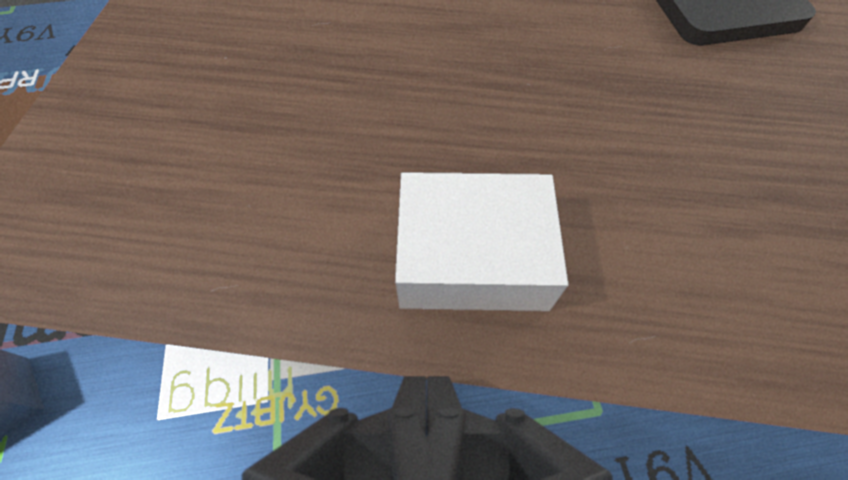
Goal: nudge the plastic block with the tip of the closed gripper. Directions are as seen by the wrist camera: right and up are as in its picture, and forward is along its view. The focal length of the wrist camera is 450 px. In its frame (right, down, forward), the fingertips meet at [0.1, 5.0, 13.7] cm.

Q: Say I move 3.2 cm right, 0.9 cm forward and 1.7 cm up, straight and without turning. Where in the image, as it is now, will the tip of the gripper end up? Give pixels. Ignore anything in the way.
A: [524, 340]

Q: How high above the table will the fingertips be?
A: 1.1 cm

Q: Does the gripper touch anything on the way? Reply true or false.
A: false
